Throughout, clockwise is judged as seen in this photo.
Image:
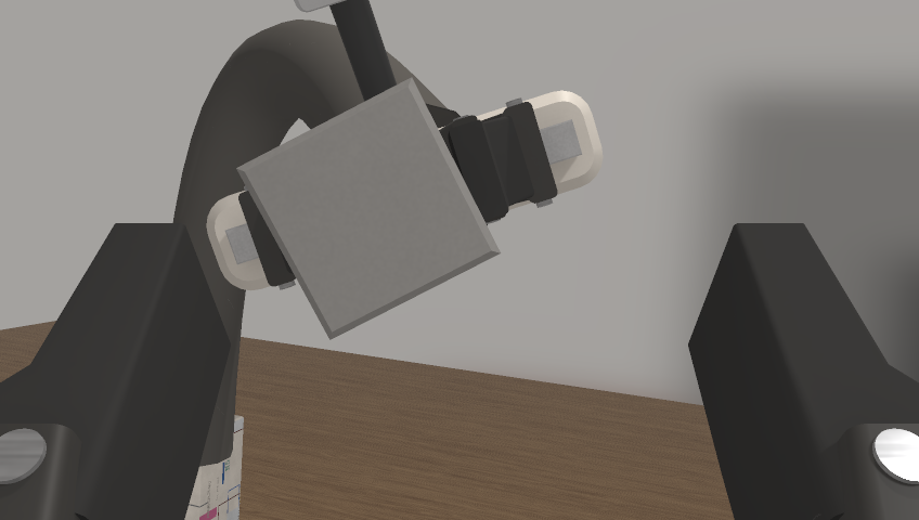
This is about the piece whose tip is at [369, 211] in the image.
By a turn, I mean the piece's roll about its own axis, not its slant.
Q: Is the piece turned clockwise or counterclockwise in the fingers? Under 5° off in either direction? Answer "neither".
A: counterclockwise
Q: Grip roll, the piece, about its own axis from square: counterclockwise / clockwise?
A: counterclockwise
